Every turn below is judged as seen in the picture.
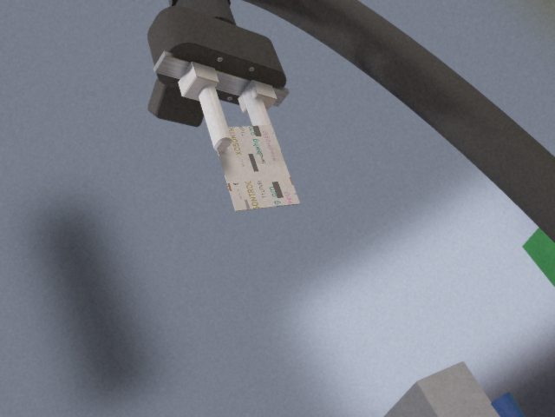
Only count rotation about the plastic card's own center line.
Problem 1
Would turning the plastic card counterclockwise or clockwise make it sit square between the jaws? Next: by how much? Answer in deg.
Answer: clockwise, 22.3°
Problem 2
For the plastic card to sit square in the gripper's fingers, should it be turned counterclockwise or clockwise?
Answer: clockwise
